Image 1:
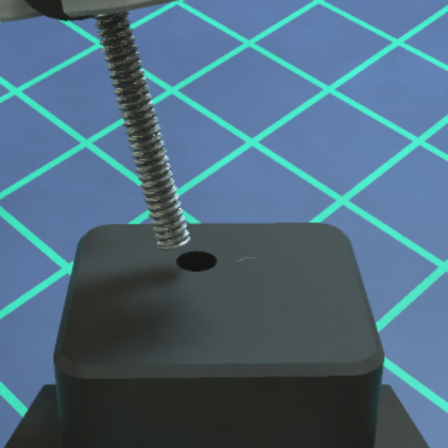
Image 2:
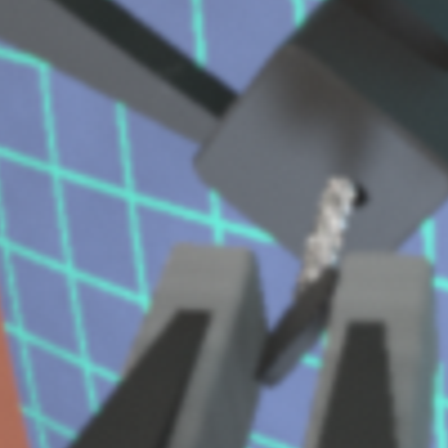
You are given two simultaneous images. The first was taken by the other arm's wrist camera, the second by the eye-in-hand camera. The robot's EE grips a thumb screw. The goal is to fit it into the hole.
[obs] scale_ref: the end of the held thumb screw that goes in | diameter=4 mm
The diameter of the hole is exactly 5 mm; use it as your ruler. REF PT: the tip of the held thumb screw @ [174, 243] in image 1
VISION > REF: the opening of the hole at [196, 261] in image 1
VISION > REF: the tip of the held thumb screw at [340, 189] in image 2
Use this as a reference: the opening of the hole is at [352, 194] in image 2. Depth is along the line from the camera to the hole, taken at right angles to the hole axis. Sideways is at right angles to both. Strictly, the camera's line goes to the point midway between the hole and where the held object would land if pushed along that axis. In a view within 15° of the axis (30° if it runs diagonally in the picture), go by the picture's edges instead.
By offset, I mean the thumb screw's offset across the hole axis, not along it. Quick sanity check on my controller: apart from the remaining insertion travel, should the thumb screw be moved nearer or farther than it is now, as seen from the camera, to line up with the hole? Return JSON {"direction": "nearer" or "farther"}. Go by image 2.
{"direction": "farther"}
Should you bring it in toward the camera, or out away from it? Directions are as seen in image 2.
Out away from it
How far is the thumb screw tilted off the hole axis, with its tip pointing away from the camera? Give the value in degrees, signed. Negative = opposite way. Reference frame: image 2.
12.9
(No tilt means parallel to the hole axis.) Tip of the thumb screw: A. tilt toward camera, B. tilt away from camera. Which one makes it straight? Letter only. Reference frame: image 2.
A
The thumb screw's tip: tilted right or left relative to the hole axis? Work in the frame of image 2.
Left
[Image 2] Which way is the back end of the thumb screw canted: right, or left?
It's canted right.
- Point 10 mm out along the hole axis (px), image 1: [195, 185]
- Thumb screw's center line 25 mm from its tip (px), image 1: [115, 31]
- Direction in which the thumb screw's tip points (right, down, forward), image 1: [0.24, 0.90, 0.37]
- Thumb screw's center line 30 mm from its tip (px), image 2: [303, 311]
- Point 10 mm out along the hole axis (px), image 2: [326, 234]
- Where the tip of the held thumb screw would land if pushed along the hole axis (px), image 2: [349, 175]
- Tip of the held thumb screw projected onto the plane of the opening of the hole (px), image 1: [175, 270]
